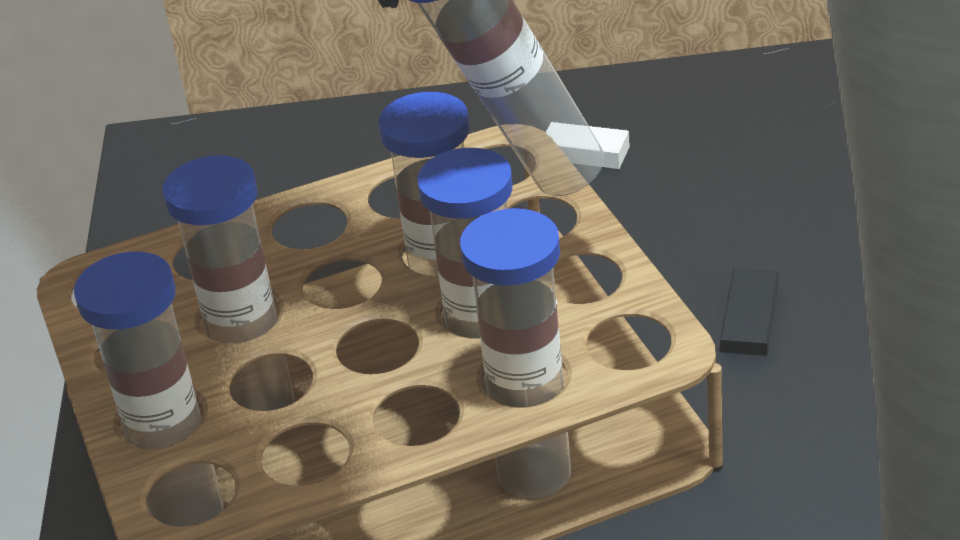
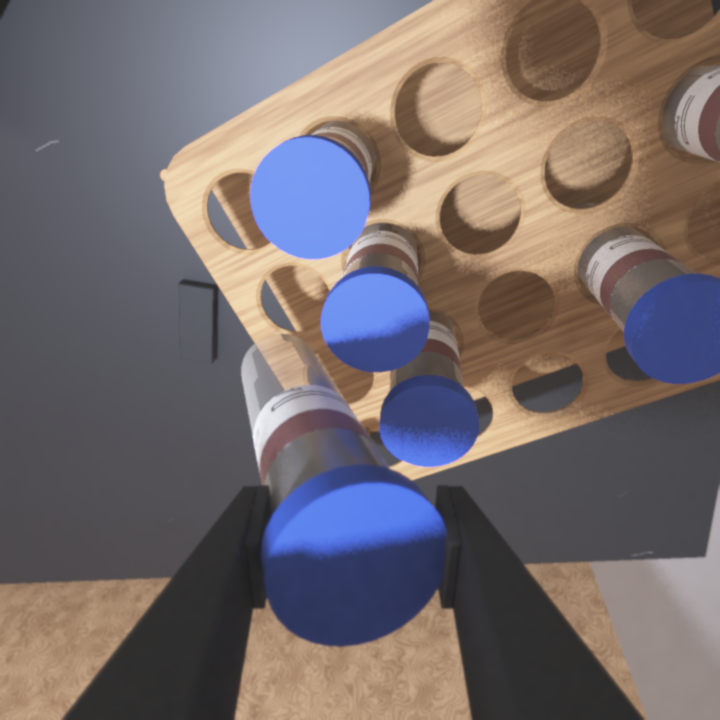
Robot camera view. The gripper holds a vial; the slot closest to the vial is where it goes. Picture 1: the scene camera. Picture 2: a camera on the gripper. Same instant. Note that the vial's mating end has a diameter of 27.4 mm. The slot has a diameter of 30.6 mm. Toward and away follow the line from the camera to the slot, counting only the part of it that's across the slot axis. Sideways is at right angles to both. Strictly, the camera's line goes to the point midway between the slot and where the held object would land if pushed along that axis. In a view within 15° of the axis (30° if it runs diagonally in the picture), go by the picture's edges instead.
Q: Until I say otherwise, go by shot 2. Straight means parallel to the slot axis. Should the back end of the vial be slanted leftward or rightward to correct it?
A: It should be slanted leftward.

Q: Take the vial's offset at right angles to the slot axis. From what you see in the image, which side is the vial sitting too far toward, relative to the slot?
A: The right

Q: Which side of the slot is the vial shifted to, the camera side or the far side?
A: The far side, 7.3 mm.

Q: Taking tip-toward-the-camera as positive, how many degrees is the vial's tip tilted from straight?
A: -18 degrees

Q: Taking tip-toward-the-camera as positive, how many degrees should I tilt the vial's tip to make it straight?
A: 18 degrees
